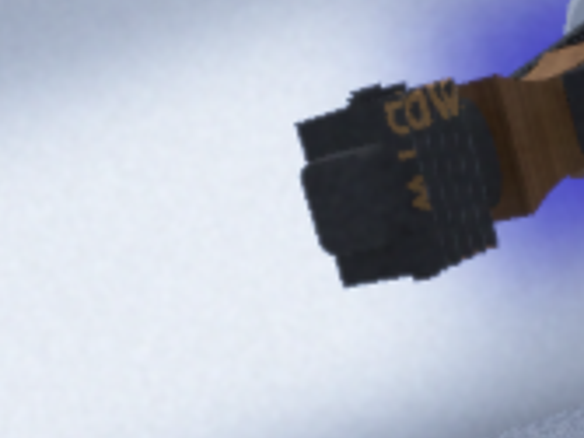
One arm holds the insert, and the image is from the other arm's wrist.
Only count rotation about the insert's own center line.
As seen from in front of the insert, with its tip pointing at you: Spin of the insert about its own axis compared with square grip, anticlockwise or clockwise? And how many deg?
0.0°
